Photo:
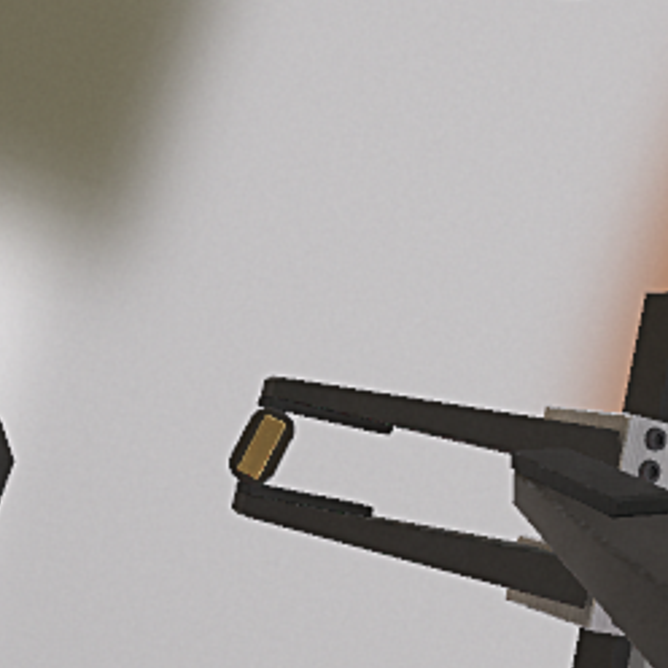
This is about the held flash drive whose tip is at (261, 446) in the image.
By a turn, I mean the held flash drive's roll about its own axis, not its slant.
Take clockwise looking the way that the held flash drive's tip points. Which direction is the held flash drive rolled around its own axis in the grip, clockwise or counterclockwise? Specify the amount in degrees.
counterclockwise, 14°
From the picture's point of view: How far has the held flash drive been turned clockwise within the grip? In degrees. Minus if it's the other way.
14
